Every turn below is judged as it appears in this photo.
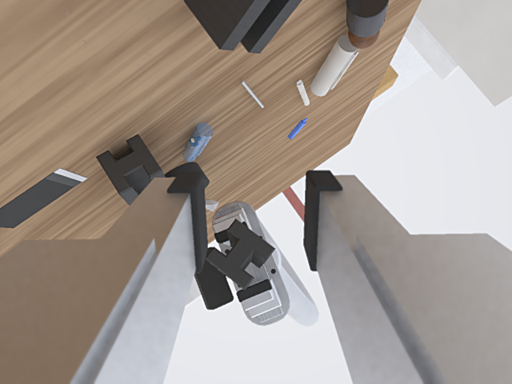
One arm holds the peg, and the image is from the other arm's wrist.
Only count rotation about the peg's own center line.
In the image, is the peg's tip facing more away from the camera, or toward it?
Toward

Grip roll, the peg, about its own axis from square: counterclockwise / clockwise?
Counterclockwise
